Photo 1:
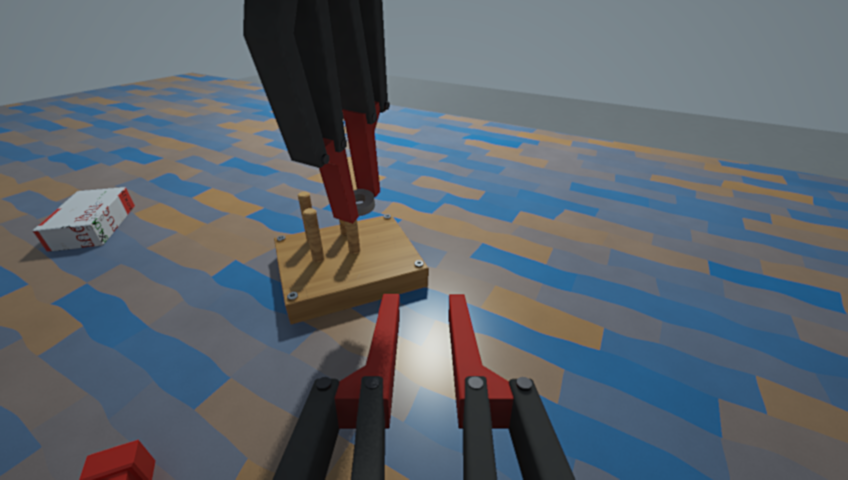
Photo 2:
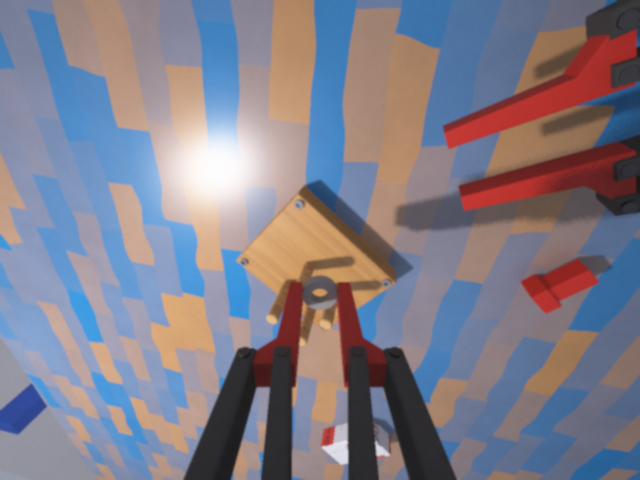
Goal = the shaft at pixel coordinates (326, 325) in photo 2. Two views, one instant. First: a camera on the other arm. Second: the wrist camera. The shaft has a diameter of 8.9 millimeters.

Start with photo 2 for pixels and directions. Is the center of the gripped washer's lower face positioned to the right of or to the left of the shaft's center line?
Left

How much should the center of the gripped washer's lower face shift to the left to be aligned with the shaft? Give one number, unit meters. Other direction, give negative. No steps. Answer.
-0.009

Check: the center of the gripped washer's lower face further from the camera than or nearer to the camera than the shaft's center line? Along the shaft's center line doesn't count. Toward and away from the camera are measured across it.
Nearer

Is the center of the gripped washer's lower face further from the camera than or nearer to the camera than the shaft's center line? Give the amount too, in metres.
Nearer, 0.039 m

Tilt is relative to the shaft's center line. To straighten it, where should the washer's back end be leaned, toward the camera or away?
It should be leaned away from the camera.

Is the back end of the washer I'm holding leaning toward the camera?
Yes.

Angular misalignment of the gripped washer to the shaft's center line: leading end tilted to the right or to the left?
Left

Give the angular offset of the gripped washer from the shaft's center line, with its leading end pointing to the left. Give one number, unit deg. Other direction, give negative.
+9.6
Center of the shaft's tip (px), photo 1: (309, 210)
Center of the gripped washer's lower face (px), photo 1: (359, 206)
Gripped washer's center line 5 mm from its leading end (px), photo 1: (358, 200)
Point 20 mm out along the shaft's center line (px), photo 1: (304, 184)
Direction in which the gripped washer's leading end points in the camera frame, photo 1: [0.02, 0.71, 0.71]
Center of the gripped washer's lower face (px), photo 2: (320, 289)
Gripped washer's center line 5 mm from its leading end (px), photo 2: (320, 294)
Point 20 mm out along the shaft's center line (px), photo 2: (320, 348)
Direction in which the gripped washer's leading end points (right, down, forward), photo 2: [0.00, -0.44, 0.90]
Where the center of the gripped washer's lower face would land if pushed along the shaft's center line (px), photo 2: (323, 277)
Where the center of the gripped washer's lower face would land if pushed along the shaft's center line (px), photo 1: (361, 223)
